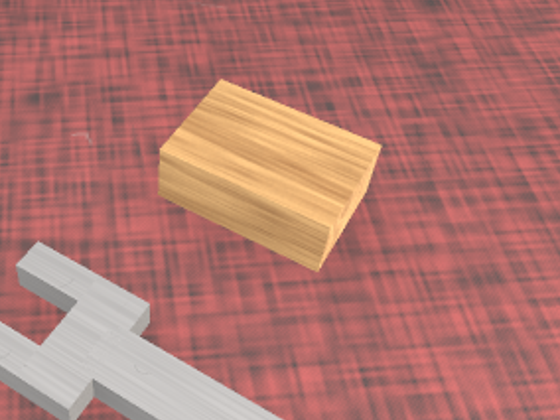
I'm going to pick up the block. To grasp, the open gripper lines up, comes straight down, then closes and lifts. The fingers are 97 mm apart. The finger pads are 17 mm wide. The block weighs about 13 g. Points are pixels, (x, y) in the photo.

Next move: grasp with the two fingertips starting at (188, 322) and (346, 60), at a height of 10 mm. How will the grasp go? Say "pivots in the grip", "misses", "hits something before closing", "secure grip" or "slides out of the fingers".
secure grip
